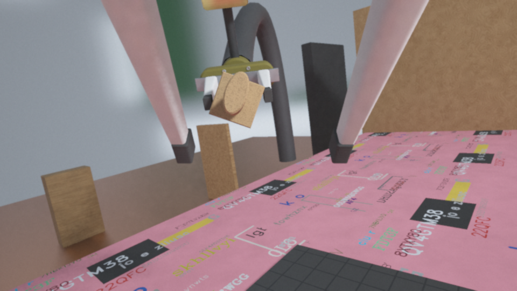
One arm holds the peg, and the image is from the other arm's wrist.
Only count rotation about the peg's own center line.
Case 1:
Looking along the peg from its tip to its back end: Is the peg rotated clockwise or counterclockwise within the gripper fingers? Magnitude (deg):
clockwise, 27°
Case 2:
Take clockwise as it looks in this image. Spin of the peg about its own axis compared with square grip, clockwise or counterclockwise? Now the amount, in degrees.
clockwise, 27°
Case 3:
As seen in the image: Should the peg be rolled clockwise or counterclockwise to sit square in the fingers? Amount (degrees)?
counterclockwise, 27°
